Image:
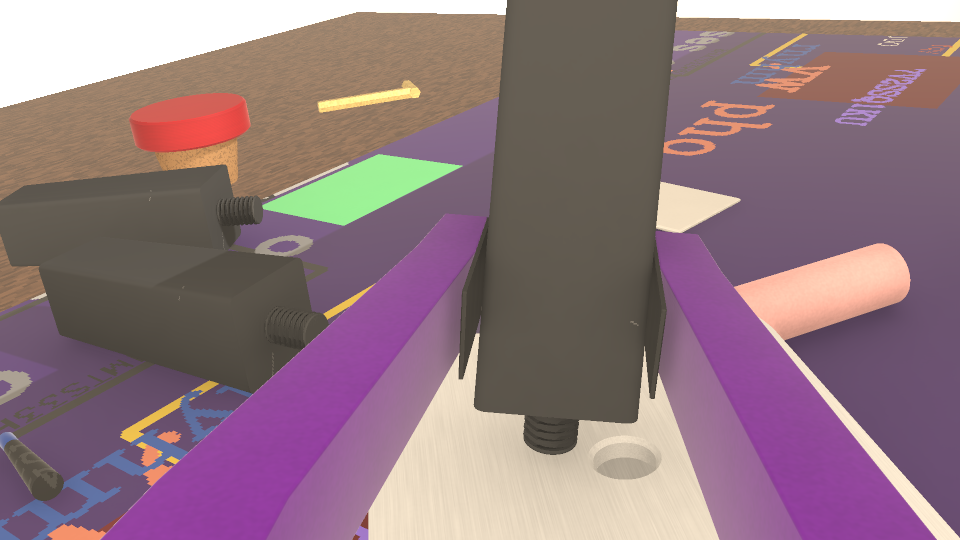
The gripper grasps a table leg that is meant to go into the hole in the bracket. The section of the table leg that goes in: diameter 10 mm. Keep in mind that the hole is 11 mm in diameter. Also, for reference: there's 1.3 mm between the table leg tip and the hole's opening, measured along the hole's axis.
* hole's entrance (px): [624, 456]
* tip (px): [549, 440]
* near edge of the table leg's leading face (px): [549, 455]
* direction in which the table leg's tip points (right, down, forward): [-0.04, 0.92, 0.39]
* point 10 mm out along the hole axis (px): [622, 408]
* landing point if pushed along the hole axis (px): [550, 446]
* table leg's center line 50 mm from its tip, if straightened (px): [529, 176]
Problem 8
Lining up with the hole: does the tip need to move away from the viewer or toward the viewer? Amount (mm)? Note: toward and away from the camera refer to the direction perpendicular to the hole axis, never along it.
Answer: toward, 3.9 mm
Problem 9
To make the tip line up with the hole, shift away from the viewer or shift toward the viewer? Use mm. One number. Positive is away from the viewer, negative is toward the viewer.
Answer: -3.9
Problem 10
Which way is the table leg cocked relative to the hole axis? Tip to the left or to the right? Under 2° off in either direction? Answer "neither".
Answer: left
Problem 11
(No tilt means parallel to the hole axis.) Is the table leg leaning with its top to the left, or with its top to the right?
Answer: Top to the right
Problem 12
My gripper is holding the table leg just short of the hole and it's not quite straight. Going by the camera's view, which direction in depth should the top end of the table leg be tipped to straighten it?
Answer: Toward the camera
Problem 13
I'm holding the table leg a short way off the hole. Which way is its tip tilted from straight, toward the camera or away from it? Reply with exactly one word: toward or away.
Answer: toward
